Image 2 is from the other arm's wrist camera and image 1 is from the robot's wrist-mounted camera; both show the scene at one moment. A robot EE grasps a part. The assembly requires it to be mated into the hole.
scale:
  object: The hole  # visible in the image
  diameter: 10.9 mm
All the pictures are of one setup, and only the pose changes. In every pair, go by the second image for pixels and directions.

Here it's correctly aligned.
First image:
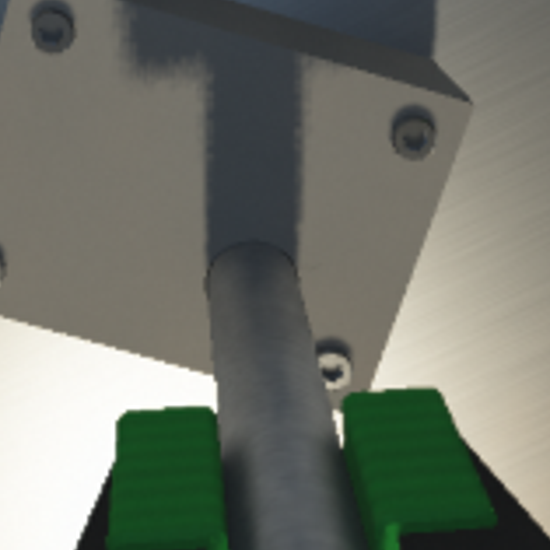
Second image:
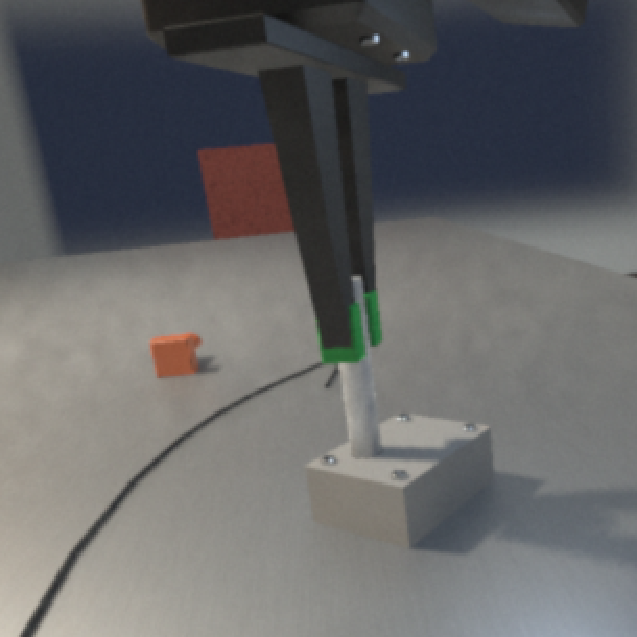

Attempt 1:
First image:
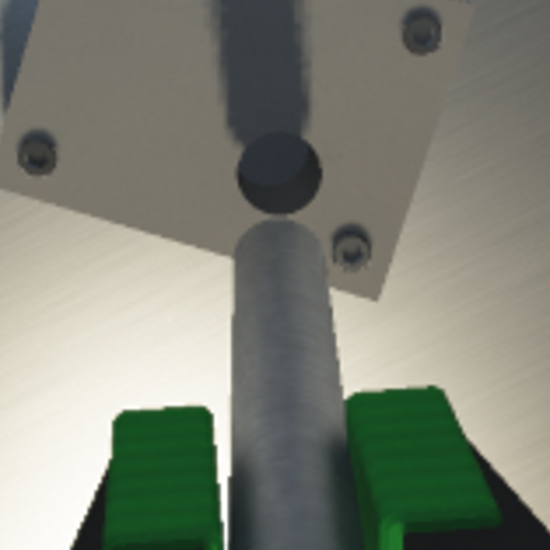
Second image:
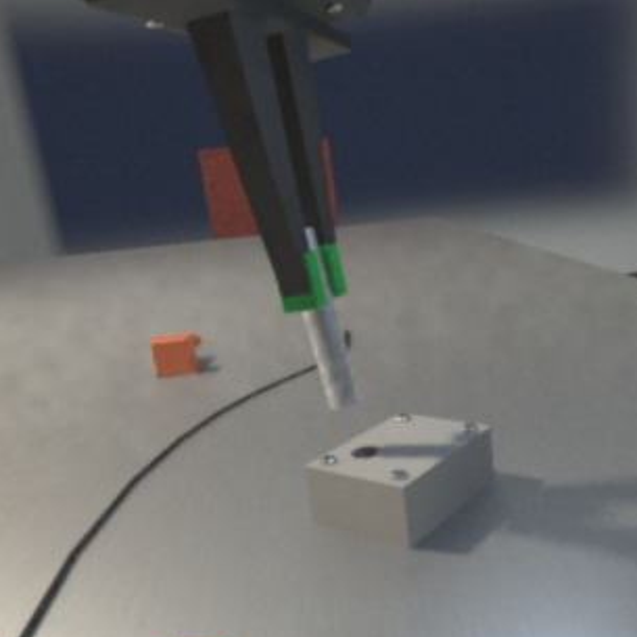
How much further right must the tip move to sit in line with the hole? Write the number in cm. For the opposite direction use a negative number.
+0.49
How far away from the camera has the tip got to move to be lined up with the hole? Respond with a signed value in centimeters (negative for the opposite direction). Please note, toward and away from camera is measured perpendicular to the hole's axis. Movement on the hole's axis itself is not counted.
-0.41
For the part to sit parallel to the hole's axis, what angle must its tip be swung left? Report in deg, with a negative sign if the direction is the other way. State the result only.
+8
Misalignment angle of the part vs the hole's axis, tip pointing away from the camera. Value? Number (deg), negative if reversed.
-8
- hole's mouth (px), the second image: (366, 452)
